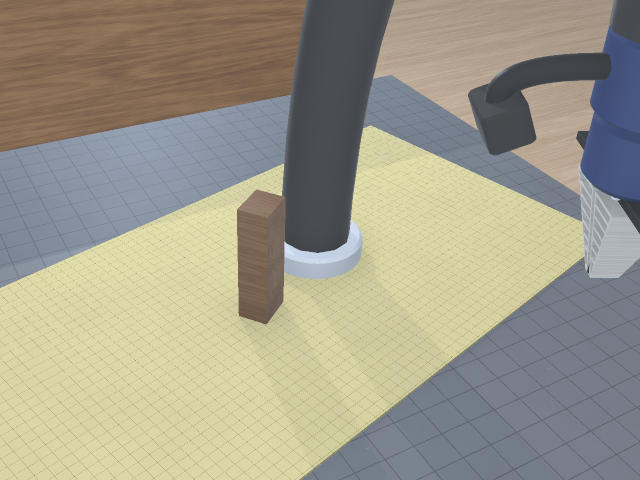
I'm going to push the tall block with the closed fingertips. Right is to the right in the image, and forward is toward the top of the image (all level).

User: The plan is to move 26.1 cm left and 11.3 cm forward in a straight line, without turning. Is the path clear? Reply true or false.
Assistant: true
